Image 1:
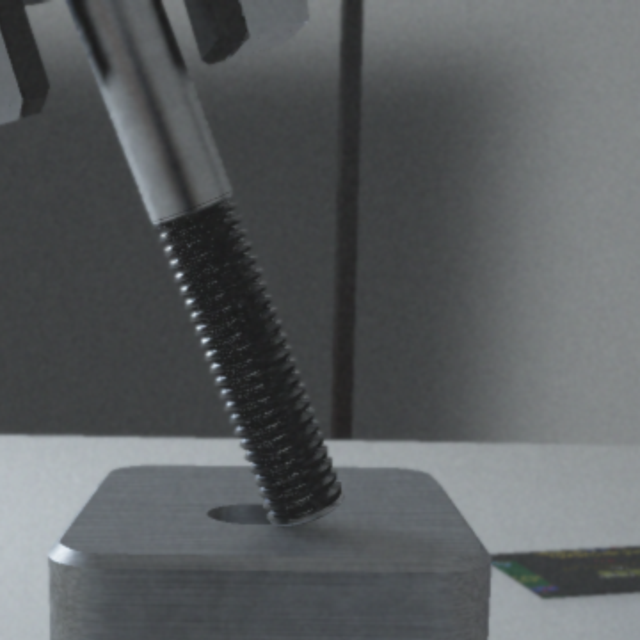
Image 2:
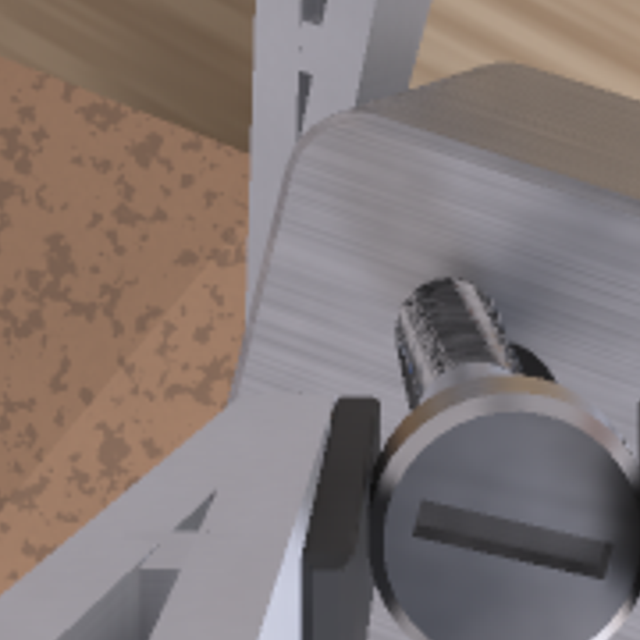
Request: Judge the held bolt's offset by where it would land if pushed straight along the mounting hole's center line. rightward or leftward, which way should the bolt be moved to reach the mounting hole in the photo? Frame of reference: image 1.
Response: leftward

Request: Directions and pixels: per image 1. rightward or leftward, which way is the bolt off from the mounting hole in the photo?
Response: rightward

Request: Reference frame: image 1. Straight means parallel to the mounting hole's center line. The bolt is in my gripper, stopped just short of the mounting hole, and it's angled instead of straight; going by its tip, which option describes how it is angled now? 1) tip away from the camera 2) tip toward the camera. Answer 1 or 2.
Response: 1

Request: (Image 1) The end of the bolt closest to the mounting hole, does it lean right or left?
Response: It leans right.

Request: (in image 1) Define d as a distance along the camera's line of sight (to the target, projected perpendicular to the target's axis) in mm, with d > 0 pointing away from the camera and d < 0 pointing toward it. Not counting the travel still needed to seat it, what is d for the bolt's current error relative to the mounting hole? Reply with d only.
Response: -3.6

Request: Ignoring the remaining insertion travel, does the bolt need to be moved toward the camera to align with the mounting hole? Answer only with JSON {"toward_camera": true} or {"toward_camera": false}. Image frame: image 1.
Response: {"toward_camera": false}

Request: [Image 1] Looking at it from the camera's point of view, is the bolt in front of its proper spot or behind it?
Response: front
